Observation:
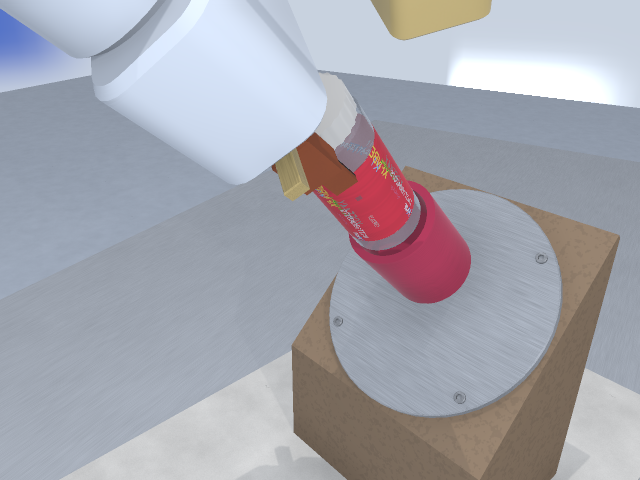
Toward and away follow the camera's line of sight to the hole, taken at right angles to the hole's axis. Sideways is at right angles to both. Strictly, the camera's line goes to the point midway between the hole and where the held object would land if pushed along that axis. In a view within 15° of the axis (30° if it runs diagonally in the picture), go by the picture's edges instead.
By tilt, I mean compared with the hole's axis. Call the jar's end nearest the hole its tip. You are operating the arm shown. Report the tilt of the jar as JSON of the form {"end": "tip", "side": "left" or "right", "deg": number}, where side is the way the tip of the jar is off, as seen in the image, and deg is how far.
{"end": "tip", "side": "left", "deg": 4}

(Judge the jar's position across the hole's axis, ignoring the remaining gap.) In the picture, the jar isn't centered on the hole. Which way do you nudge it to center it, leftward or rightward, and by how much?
Rightward, 1.1 mm

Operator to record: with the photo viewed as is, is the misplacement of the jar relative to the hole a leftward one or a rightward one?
Leftward

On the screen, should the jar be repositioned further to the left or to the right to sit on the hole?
It should be repositioned further to the right.
